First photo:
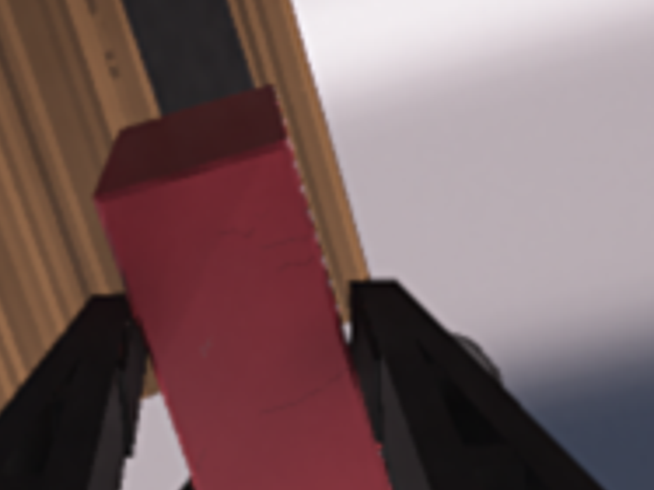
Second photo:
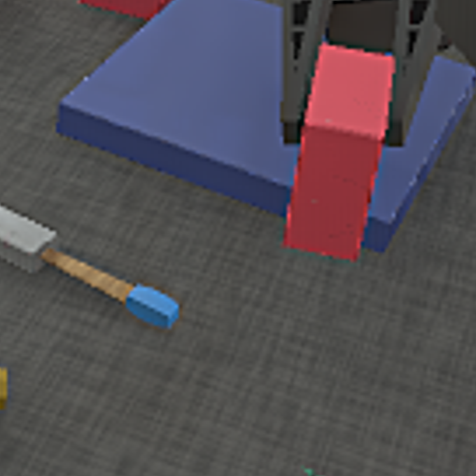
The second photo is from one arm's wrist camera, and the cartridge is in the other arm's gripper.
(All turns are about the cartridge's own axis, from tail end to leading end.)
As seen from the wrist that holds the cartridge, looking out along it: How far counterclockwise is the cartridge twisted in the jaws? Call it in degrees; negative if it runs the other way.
14

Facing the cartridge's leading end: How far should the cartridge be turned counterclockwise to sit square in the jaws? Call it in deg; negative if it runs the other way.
14

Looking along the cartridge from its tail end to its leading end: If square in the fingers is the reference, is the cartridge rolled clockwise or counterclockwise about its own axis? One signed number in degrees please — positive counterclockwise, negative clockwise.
14

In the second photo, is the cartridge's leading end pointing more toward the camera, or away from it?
toward

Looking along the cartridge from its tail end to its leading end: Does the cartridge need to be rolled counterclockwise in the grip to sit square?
no
